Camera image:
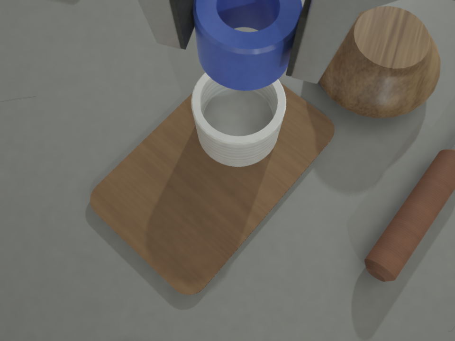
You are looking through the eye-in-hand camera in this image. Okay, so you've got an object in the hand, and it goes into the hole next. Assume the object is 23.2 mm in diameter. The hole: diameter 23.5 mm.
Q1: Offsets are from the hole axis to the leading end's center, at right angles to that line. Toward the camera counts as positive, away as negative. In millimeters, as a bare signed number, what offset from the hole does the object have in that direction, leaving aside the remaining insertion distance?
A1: -2.8
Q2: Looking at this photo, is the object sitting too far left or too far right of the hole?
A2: It's sitting too far right.
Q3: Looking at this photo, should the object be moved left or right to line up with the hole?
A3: It should be moved left.
